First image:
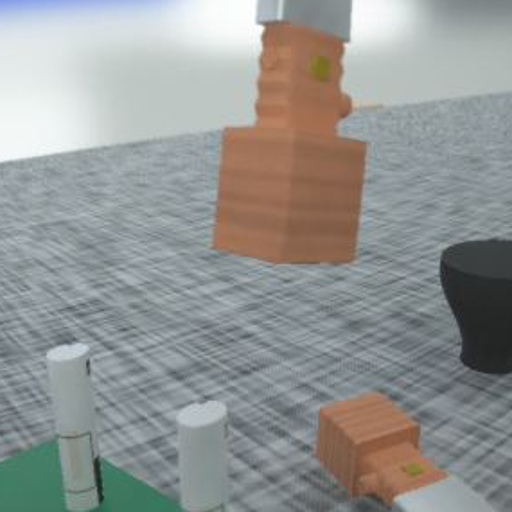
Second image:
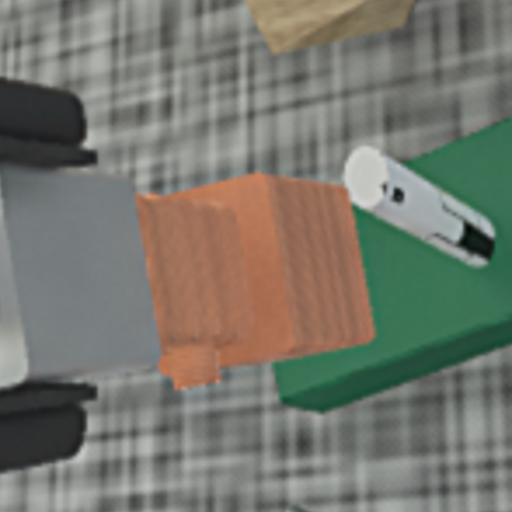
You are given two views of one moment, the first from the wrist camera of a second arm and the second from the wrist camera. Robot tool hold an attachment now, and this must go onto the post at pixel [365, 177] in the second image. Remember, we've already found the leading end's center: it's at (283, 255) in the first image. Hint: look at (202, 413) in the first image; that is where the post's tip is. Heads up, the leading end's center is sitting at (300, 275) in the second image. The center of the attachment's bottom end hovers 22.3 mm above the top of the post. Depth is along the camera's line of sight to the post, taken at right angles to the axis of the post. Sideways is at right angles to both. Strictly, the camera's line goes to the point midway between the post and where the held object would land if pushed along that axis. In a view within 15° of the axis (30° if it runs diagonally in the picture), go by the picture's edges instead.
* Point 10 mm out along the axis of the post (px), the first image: (200, 358)
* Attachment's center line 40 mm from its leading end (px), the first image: (304, 22)
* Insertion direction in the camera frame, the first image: [0.08, 0.98, 0.19]
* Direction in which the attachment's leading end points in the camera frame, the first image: [-0.10, 0.99, 0.04]
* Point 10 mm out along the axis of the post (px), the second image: (330, 156)
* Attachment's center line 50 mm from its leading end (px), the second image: (37, 275)
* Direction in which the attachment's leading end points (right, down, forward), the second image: [0.35, 0.00, 0.94]
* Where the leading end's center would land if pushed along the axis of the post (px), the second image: (385, 310)
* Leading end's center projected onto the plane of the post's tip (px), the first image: (283, 372)
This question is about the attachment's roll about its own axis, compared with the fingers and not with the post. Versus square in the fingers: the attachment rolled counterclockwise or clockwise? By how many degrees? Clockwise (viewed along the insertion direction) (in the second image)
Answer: Counterclockwise, 11°
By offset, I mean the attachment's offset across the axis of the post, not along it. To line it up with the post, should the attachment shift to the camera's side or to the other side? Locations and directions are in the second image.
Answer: the other side
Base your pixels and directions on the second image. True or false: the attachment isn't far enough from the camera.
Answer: True
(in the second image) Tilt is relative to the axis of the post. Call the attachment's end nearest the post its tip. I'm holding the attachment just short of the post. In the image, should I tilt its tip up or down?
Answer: Down
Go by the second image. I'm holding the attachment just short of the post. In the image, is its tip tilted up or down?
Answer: Up
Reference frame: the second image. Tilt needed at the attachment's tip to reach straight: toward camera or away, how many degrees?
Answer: Toward, 9°
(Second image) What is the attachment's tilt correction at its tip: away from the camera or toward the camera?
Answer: The tip needs 9° toward the camera.
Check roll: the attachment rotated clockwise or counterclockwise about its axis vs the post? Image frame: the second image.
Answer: Clockwise
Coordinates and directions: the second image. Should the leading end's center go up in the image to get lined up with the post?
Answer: Yes
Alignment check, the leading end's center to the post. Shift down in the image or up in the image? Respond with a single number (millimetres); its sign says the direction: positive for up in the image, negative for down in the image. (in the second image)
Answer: +15.4
